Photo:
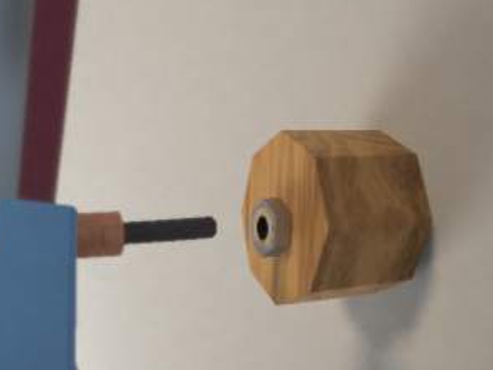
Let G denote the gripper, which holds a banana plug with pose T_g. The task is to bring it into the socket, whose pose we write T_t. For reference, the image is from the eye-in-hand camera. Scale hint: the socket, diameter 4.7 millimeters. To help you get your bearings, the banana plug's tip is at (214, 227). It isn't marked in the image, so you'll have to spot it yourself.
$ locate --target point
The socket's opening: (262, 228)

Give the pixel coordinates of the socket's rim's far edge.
(256, 228)
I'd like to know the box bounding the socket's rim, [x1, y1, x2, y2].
[256, 215, 268, 240]
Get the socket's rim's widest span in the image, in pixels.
25 px
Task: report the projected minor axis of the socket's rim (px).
12 px
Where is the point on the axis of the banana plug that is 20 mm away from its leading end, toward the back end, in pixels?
(107, 234)
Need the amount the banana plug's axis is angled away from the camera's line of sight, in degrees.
68°
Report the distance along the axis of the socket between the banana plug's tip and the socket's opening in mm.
10 mm
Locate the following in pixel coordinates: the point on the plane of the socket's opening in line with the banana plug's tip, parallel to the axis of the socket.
(260, 224)
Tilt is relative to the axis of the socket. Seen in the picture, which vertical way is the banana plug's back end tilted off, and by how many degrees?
Down, 2°
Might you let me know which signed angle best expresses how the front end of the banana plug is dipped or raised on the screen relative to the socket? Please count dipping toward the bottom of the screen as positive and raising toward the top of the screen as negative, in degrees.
-2°
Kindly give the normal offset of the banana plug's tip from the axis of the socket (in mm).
1 mm
